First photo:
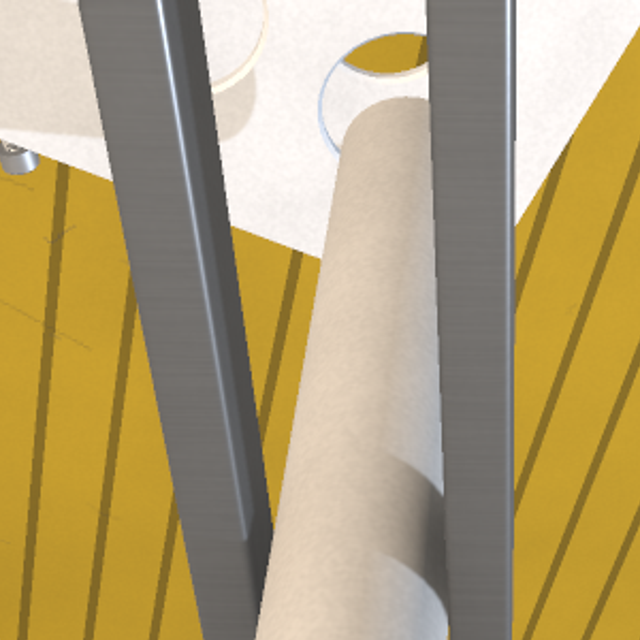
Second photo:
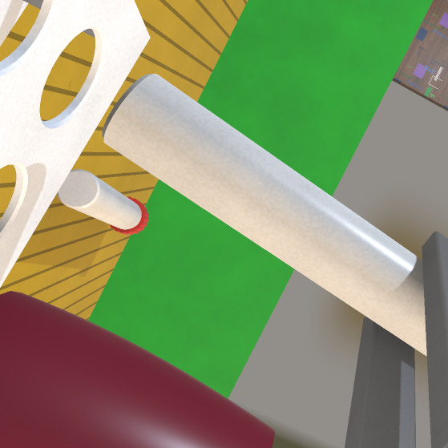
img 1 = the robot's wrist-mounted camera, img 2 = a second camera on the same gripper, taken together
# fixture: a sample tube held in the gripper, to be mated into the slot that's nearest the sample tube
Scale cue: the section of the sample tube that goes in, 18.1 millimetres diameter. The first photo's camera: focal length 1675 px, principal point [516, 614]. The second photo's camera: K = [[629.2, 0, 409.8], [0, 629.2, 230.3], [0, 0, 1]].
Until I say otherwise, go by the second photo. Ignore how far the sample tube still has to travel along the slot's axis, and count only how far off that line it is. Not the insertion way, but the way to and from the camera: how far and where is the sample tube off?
0.7 mm too close to the camera

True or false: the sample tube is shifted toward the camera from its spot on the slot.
True

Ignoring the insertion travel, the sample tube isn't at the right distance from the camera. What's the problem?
It's too close to the camera.

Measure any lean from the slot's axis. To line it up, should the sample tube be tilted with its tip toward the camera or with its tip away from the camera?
Tilt it 3° with its tip away from the camera.

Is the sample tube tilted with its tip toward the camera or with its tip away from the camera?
It's tilted 3° with its tip toward the camera.

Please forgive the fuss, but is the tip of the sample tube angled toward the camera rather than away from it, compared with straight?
Yes

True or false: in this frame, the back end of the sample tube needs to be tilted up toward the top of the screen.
True

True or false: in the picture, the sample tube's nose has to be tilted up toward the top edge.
False

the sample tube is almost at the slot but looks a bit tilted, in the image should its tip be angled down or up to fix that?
its tip should be angled down.
